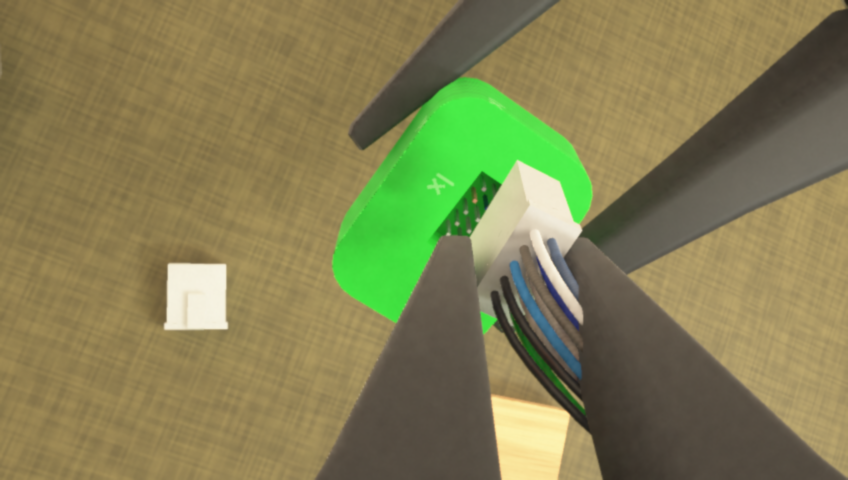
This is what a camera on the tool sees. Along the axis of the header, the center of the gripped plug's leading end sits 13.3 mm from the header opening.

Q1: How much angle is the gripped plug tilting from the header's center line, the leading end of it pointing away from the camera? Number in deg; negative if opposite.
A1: -1
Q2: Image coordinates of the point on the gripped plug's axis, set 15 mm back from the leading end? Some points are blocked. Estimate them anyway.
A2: [519, 250]
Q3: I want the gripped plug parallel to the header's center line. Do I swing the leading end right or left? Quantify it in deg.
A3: 1° left
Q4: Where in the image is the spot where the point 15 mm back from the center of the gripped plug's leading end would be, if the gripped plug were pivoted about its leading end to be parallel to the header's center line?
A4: [520, 248]
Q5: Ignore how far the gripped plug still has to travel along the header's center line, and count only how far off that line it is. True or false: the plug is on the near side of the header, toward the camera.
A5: True
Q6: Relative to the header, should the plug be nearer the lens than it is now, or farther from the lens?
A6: Farther
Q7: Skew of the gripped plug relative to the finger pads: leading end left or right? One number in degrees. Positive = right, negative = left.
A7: +1
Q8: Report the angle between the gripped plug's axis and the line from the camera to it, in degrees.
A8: 25
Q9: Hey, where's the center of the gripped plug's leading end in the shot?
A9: [511, 212]
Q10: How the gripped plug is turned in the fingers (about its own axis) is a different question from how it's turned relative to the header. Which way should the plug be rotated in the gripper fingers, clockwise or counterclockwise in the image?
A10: Counterclockwise
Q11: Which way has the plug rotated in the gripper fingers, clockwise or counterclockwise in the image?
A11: Clockwise
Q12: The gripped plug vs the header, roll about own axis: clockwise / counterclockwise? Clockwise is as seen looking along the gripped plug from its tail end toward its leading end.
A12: counterclockwise
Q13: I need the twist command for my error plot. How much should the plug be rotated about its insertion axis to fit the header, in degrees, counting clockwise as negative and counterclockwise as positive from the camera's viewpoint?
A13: -7°
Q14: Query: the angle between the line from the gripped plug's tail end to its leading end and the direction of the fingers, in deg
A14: 1
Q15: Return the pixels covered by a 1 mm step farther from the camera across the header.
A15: 4.6
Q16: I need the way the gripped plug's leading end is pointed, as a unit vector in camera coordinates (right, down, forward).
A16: [0.02, -0.45, 0.90]
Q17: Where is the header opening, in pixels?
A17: [472, 219]
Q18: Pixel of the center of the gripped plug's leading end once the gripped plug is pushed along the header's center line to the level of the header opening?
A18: [505, 185]
